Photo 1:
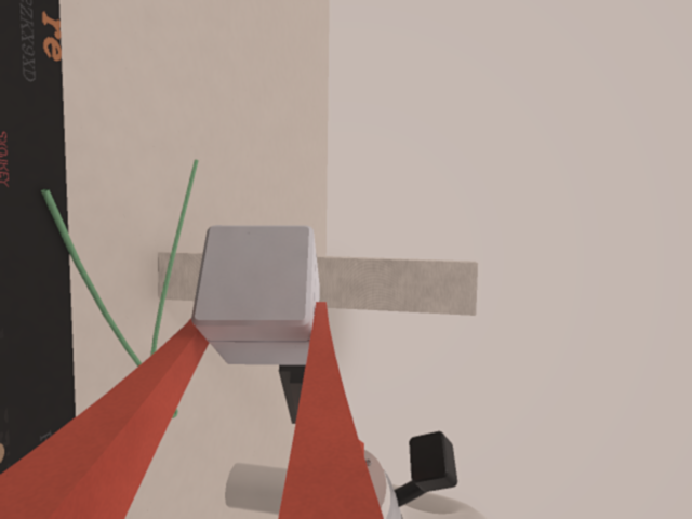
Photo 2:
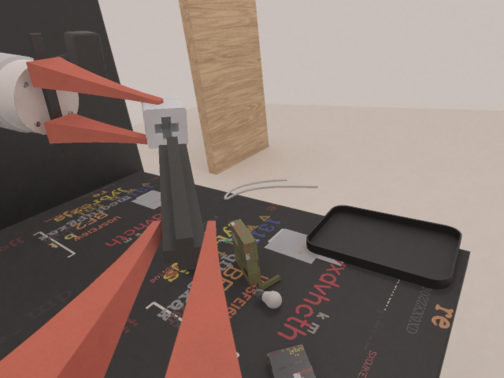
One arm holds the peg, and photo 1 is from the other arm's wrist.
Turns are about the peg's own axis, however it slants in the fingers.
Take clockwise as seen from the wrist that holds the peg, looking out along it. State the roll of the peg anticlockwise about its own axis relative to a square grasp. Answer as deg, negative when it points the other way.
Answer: -2
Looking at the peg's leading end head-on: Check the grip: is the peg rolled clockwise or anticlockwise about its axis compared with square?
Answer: anticlockwise
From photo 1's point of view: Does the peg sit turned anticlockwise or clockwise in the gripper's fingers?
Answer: anticlockwise
